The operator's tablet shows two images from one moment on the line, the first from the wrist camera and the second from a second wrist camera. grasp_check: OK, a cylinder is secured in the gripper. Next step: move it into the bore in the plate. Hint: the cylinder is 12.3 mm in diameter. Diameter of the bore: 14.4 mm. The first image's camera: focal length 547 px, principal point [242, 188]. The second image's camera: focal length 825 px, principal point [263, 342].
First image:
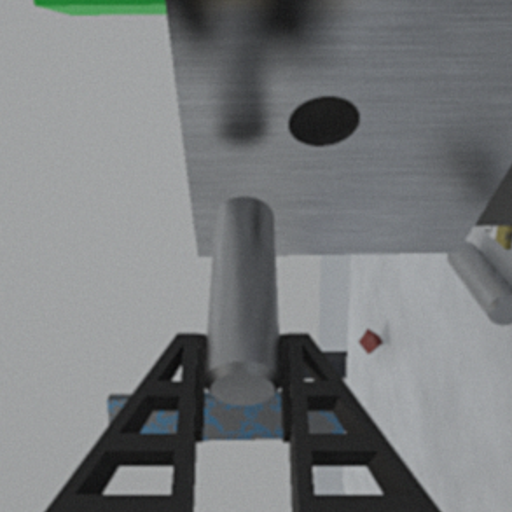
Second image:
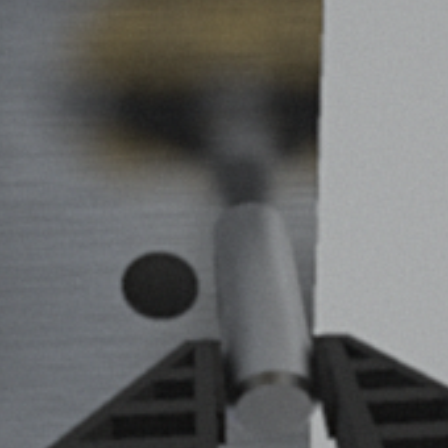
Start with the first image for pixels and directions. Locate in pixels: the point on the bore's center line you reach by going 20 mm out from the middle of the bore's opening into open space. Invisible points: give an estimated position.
[336, 203]
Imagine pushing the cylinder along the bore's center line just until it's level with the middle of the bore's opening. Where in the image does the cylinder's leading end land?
[243, 173]
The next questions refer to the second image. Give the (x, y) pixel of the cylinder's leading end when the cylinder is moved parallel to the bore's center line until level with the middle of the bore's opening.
[246, 204]
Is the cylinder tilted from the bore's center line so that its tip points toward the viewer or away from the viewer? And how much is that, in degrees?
toward, 12°
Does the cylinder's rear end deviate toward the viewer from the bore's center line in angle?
no
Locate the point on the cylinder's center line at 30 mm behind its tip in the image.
[266, 359]
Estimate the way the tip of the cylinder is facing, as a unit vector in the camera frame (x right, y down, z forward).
[-0.09, -0.68, 0.72]
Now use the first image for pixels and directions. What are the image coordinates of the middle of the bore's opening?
[323, 122]
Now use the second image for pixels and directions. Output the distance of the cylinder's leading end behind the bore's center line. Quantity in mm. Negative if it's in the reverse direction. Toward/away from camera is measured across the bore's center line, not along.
-16.3
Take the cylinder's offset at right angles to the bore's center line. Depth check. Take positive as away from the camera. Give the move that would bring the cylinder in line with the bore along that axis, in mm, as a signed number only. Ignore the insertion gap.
+16.3
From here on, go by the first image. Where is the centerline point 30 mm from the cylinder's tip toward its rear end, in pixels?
[243, 337]
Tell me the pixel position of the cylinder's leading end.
[244, 214]
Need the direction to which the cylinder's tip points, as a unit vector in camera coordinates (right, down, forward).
[0.01, -0.66, 0.75]
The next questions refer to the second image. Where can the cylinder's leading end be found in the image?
[249, 230]
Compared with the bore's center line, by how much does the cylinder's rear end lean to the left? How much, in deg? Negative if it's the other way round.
-2
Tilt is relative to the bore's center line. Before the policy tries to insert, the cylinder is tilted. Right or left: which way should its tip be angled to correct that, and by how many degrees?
Right, 2 degrees
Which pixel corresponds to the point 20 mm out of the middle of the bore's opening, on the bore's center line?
[155, 344]
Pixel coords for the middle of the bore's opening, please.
[160, 286]
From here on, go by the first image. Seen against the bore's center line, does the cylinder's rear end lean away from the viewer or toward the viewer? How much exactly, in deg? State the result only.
toward, 12°
